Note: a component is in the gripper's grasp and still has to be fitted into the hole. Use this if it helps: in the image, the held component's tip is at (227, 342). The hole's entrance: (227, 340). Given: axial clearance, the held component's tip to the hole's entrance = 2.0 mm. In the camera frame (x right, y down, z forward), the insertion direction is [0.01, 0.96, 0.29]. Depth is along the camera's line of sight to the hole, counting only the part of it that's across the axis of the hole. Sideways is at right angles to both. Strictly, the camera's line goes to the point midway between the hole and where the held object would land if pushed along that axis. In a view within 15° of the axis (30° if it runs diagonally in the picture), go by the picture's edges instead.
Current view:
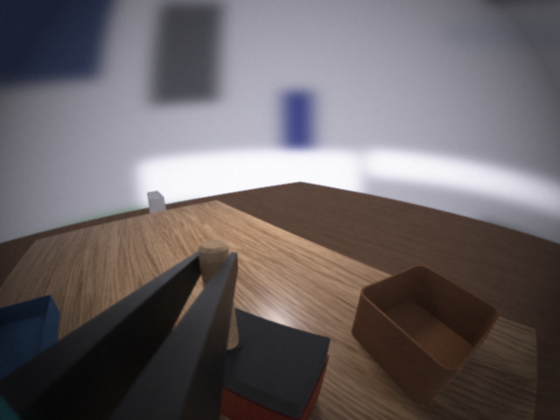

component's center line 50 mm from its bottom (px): (216, 278)
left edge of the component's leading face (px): (217, 344)
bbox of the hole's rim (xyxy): [214, 331, 239, 350]
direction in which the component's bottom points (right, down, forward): [0.00, 0.98, 0.20]
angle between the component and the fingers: 90 deg
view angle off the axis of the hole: 41 deg
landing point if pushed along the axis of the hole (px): (227, 344)
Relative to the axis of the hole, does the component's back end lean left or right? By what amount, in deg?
right, 2 deg
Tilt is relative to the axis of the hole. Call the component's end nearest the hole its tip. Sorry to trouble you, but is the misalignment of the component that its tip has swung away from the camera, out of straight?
No
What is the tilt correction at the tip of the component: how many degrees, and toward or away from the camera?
5° away from the camera
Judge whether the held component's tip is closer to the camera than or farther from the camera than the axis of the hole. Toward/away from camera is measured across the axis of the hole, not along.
closer
